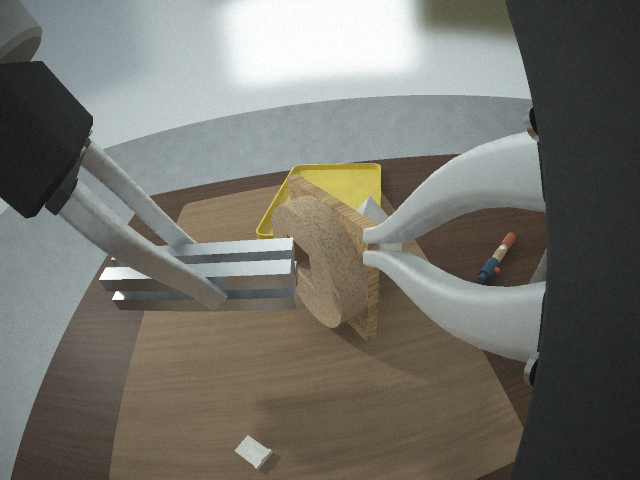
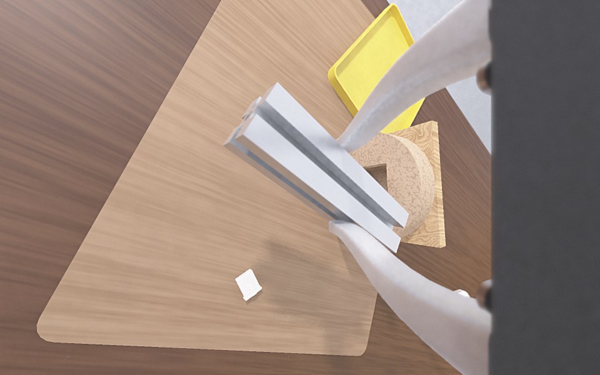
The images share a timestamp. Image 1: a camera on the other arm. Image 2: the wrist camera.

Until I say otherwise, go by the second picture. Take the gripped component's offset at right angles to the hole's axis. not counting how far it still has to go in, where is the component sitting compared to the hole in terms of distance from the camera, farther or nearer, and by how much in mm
nearer, 23.3 mm
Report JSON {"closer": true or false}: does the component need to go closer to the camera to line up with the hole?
{"closer": false}
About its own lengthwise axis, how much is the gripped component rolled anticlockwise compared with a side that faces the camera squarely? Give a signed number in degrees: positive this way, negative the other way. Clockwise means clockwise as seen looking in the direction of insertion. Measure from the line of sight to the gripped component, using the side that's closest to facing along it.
26
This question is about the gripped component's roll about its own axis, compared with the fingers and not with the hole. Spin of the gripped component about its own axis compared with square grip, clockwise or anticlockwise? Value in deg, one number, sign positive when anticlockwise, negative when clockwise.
0
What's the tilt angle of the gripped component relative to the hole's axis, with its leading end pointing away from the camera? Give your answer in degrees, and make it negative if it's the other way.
5
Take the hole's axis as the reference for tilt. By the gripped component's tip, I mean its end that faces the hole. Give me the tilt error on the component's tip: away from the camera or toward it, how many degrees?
Away from the camera, 5°
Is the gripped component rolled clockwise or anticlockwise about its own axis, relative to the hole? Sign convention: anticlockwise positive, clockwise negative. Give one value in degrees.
-4
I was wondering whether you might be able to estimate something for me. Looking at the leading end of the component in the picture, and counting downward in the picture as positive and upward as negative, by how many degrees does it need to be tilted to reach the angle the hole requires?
-31°
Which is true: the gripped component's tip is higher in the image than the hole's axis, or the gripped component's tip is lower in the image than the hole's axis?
Lower
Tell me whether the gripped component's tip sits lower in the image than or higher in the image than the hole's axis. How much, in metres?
Lower, 0.0378 m
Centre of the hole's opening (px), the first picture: [299, 261]
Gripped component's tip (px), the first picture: [294, 273]
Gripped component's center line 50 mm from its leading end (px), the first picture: [214, 276]
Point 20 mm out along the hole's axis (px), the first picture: [276, 272]
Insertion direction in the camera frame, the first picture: [0.84, -0.39, 0.38]
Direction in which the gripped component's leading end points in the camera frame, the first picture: [1.00, -0.06, -0.02]
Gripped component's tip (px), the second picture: [383, 229]
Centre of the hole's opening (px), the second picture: [371, 184]
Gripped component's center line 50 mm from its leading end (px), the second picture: [343, 195]
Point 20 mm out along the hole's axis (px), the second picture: [355, 183]
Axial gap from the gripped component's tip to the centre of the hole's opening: 0.0200 m
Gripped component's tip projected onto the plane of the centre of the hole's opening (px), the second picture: [399, 226]
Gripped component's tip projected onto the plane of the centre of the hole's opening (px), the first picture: [323, 259]
